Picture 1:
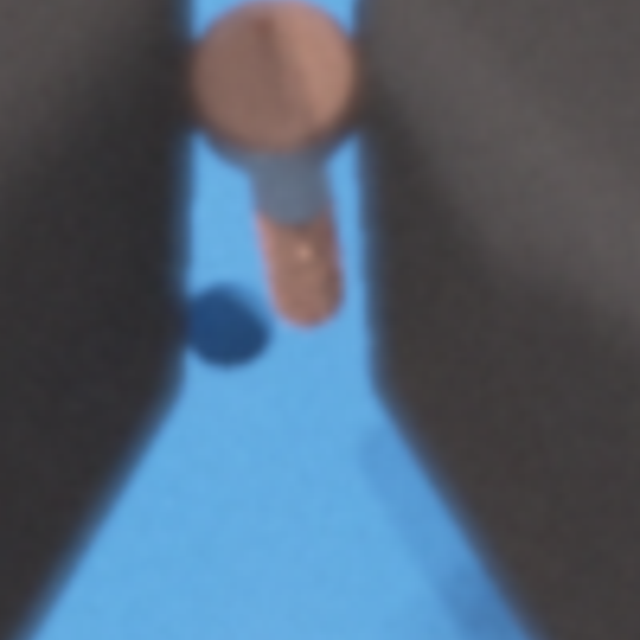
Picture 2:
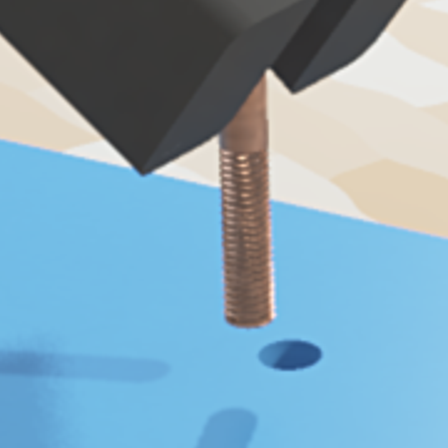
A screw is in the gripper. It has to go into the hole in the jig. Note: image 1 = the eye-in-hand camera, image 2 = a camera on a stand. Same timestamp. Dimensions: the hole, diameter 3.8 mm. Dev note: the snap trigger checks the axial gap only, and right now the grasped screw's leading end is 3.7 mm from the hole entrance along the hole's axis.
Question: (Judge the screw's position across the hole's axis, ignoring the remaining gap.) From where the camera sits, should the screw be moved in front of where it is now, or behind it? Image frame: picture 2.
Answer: behind

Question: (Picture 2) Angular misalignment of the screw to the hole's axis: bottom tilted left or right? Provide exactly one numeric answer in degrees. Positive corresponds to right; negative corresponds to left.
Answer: -1

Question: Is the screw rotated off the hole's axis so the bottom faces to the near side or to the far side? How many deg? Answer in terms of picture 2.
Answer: Near side, 4°

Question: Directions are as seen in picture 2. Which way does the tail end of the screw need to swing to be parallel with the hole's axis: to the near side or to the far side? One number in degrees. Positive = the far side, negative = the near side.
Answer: -4
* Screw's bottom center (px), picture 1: [308, 295]
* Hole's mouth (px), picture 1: [227, 325]
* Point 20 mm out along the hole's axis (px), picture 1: [216, 107]
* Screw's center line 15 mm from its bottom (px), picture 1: [284, 142]
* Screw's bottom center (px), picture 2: [249, 319]
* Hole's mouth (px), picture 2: [290, 355]
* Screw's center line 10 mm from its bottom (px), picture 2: [244, 160]
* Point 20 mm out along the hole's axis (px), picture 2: [275, 46]
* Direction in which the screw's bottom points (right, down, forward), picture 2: [0.05, 0.95, 0.30]
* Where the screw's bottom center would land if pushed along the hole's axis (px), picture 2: [252, 375]
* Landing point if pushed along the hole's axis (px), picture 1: [308, 329]
